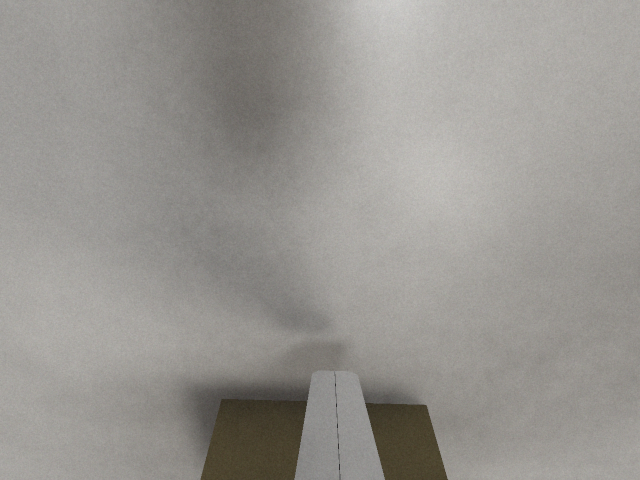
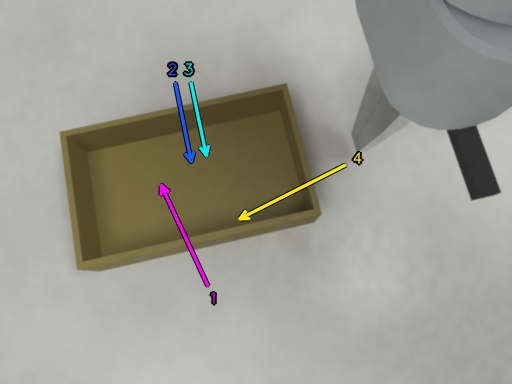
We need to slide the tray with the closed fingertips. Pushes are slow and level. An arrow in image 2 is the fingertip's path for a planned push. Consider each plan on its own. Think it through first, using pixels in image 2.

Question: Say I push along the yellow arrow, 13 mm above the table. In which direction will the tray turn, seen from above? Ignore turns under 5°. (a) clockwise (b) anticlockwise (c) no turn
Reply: Center of mass: (193, 181)
Path: (345, 165) to (240, 218)
Looking along the push, its line passes 39 mm left of the center of mass.
Pushing on the left turns it clockwise.
Answer: a

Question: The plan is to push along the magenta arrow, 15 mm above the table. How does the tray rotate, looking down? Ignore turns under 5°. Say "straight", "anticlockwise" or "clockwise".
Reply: Center of mass: (193, 181)
Path: (207, 285) to (161, 185)
Looking along the push, its line passes 21 mm left of the center of mass.
Pushing on the left turns it clockwise.
Answer: clockwise

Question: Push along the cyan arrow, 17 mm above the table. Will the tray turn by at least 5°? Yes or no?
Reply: Center of mass: (193, 181)
Path: (191, 83) to (206, 155)
Looking along the push, its line passes 13 mm left of the center of mass.
Pushing on the left turns it clockwise.
Answer: Yes
